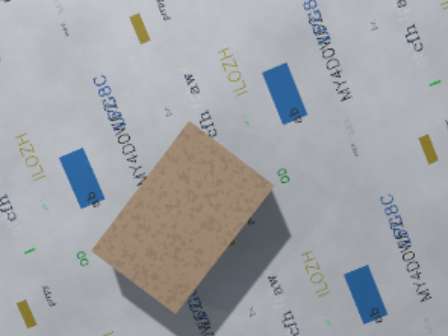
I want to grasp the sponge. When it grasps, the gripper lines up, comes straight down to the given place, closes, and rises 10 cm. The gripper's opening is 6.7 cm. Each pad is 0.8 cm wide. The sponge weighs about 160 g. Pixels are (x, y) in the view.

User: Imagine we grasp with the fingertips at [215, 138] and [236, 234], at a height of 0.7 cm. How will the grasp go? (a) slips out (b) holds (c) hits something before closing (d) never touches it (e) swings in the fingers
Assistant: c
